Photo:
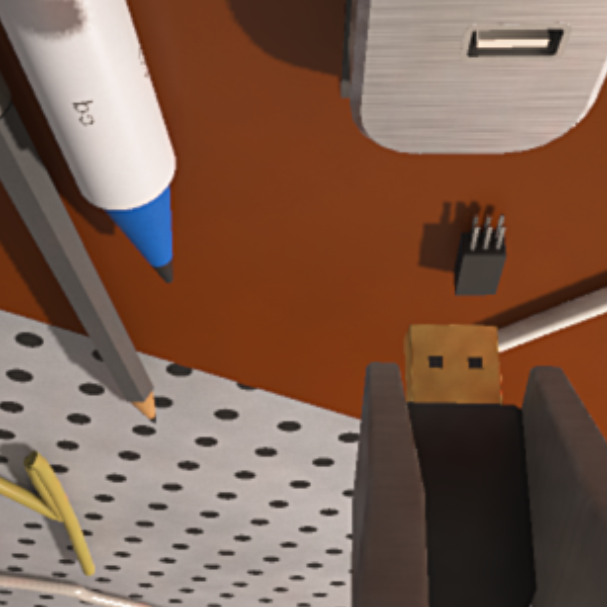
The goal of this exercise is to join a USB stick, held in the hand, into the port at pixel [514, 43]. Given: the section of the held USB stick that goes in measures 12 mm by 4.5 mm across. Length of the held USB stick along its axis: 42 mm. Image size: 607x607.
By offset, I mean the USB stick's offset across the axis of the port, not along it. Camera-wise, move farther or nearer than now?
Nearer

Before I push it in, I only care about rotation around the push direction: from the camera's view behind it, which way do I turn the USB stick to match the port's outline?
Counterclockwise

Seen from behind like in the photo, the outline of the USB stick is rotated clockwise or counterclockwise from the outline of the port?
clockwise

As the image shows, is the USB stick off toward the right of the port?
No
